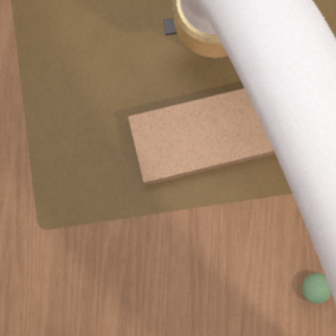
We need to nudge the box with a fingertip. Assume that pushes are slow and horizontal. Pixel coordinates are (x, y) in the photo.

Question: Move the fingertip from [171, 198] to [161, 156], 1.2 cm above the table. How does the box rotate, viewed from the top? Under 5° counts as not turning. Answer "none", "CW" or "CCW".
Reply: CW
